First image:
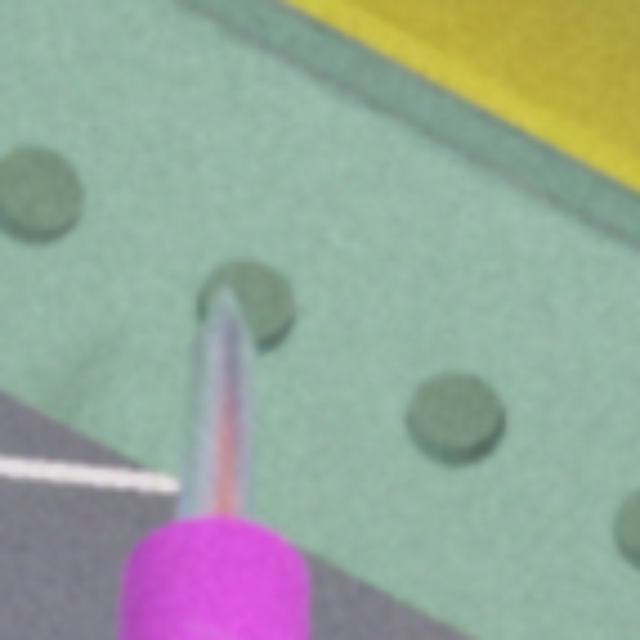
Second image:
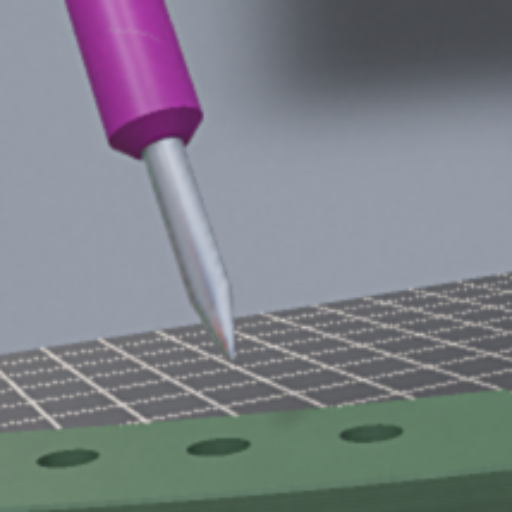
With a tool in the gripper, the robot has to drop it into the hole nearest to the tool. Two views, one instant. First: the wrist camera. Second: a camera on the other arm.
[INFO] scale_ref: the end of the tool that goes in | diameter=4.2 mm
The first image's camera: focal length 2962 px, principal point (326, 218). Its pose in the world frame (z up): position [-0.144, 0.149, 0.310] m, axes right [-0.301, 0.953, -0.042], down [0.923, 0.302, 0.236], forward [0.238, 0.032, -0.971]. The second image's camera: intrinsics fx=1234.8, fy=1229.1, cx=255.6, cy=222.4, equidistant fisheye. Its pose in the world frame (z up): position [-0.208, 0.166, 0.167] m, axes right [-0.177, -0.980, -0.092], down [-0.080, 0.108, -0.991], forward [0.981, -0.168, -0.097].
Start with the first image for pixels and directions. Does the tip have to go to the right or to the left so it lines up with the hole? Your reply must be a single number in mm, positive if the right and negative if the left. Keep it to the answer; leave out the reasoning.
2

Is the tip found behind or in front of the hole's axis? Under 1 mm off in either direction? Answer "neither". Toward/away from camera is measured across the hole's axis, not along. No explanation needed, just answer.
in front

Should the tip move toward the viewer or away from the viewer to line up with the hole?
away

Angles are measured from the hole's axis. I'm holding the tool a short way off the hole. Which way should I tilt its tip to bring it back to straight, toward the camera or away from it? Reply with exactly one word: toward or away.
away

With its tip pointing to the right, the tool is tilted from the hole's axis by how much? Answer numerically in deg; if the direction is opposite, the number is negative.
-9

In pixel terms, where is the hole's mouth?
(246, 308)

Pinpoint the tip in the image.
(225, 288)

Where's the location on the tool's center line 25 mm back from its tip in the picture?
(214, 599)

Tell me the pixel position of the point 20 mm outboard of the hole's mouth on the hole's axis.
(221, 405)

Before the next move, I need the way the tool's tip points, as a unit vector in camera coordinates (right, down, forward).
[0.00, -0.62, 0.78]

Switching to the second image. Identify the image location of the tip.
(232, 359)

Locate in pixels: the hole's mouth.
(218, 447)

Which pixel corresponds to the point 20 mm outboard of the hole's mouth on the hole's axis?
(197, 242)

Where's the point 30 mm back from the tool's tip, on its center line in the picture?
(138, 75)

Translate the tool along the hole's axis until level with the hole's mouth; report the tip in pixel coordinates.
(241, 453)

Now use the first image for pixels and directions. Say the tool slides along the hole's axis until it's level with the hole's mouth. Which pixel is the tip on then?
(236, 249)
